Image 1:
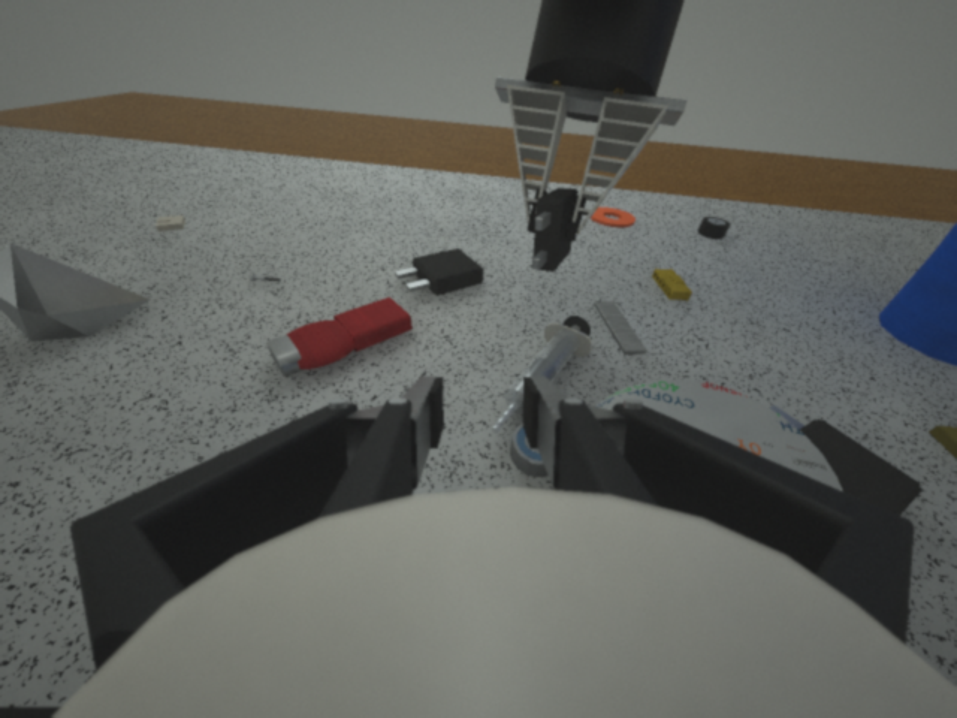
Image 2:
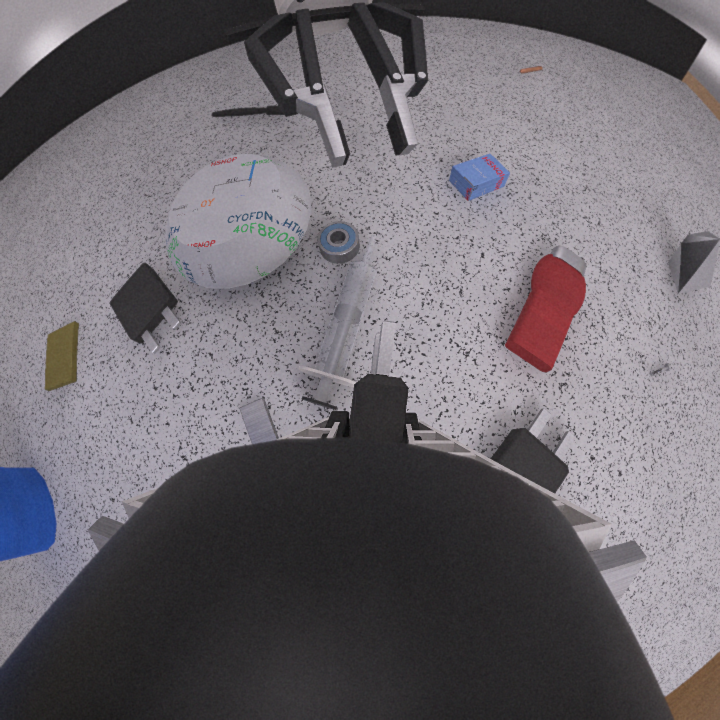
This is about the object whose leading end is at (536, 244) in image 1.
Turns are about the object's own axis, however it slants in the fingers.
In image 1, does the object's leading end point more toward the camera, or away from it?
toward
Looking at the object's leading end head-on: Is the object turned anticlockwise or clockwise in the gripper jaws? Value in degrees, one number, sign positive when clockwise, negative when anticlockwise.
-7.0
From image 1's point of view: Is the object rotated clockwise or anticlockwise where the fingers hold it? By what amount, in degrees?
7.0° anticlockwise
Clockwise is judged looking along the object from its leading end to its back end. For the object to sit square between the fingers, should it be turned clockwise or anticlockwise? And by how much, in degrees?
7.0° clockwise
